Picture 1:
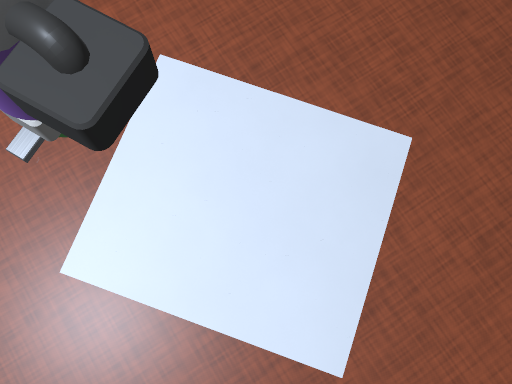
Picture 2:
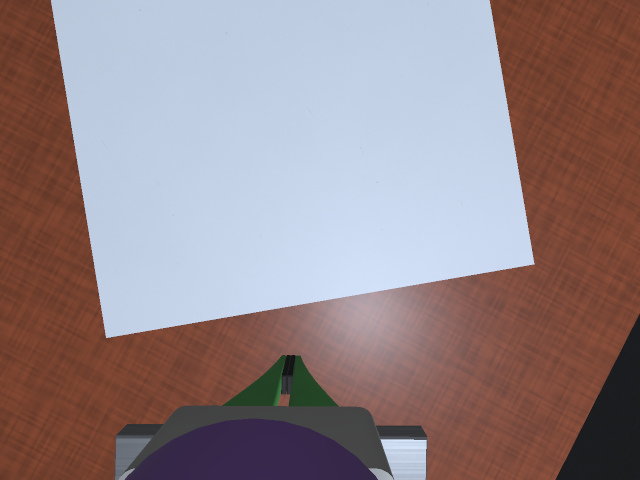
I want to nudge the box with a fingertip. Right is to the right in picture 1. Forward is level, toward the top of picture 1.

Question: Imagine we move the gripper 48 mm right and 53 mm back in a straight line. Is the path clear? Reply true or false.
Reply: false
